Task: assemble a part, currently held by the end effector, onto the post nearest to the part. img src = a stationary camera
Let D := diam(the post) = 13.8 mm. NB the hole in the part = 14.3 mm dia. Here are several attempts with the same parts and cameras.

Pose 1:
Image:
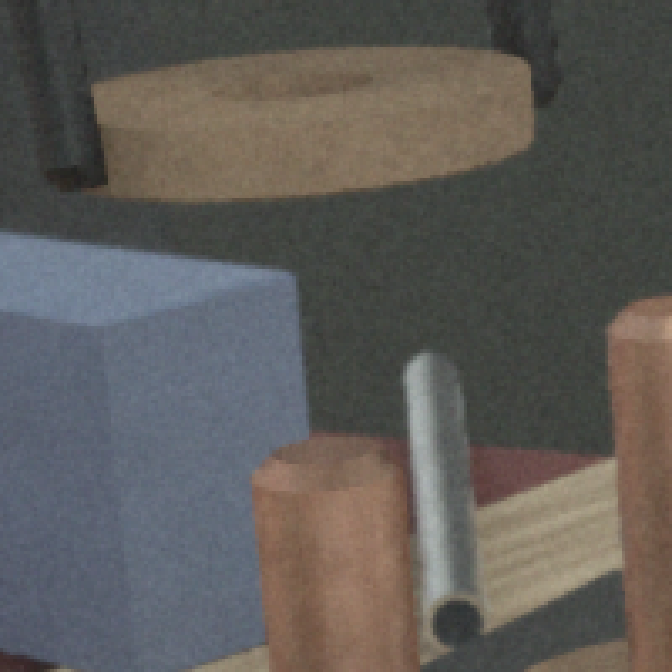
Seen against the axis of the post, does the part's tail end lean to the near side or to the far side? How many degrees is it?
0°

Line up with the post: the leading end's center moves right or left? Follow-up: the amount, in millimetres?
0.0 mm

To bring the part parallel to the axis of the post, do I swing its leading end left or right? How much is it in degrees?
0°

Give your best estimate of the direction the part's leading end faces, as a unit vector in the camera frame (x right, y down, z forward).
[0.08, 0.94, 0.32]

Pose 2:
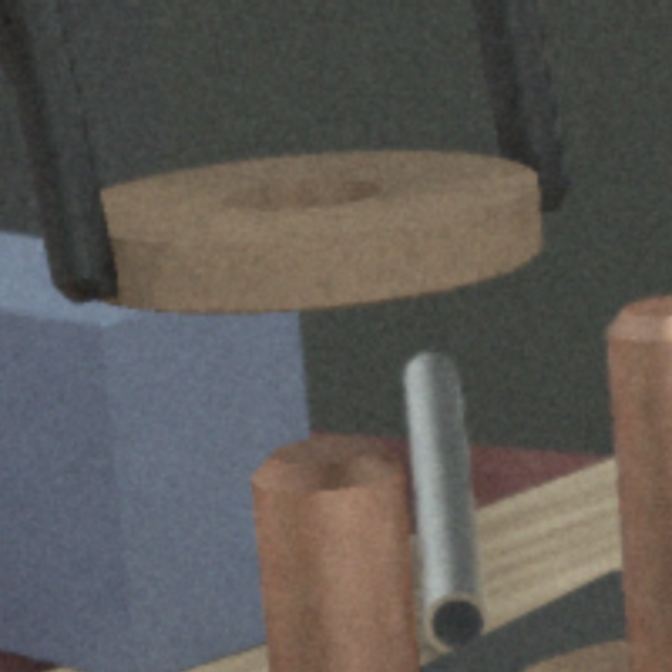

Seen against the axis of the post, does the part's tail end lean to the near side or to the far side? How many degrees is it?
0°

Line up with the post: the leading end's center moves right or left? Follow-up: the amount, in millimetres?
0.0 mm

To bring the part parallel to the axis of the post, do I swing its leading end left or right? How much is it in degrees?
0°

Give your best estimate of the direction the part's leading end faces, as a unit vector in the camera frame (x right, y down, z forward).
[0.07, 0.94, 0.32]
